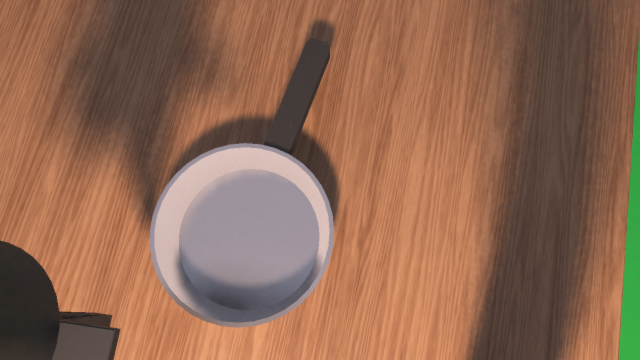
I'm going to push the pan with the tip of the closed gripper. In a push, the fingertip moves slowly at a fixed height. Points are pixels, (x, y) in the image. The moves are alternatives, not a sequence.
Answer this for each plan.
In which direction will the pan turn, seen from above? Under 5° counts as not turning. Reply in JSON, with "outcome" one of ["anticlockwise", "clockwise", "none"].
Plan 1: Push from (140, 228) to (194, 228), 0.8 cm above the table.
{"outcome": "none"}
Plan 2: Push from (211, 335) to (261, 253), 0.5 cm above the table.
{"outcome": "anticlockwise"}
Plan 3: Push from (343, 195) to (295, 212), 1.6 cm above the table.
{"outcome": "none"}
